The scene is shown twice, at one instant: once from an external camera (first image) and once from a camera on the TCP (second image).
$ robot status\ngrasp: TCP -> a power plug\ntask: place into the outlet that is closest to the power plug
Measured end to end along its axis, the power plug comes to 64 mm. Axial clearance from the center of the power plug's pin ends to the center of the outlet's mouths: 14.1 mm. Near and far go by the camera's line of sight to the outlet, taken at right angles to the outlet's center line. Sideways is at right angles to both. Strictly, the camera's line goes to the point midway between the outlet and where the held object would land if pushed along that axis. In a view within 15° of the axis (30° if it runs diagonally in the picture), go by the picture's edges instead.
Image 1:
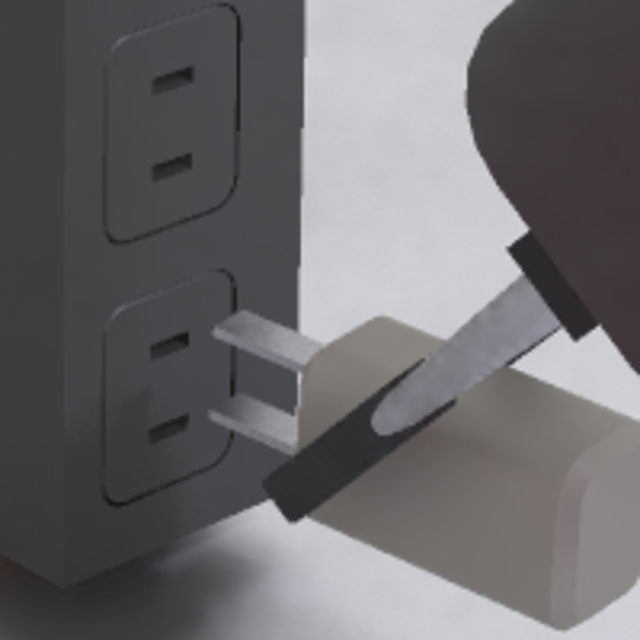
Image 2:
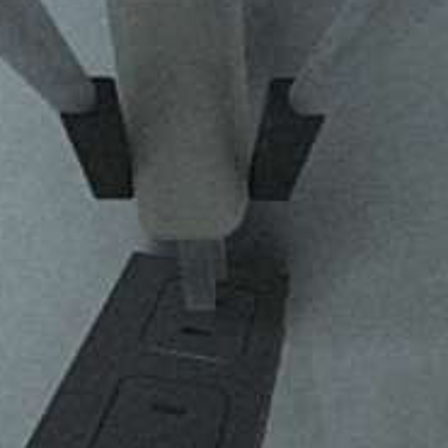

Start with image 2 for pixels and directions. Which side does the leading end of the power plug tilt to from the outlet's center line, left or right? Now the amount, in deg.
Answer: 7.4 degrees right
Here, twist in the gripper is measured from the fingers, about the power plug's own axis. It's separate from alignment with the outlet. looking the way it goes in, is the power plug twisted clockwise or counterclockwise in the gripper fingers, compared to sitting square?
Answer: clockwise
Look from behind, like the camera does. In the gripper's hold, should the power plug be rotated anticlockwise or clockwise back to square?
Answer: It should be rotated anticlockwise by 11.7 degrees.
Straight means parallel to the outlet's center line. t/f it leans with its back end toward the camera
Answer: false
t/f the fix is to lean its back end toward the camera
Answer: true
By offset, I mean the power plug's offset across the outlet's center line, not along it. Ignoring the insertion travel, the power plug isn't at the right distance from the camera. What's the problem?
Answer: It's too close to the camera.
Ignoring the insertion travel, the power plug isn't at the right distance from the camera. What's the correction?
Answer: Move it farther from the camera.
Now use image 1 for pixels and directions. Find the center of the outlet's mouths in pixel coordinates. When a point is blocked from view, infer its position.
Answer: (169, 387)
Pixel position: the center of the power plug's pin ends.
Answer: (224, 363)
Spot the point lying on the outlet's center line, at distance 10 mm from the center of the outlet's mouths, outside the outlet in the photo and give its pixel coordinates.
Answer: (218, 412)
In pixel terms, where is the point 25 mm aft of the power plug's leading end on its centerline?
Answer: (371, 427)
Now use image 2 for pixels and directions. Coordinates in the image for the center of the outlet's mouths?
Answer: (201, 316)
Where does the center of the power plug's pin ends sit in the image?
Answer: (206, 293)
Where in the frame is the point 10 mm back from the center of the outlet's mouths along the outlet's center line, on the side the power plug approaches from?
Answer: (203, 282)
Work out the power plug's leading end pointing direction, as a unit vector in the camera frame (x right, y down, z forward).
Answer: [0.10, 0.82, 0.56]
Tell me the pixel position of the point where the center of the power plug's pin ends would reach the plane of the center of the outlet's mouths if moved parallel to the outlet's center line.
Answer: (204, 343)
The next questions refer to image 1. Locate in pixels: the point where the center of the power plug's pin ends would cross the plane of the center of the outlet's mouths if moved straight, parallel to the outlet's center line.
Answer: (154, 328)
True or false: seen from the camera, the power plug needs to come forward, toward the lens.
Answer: False
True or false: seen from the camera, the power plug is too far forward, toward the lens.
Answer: True
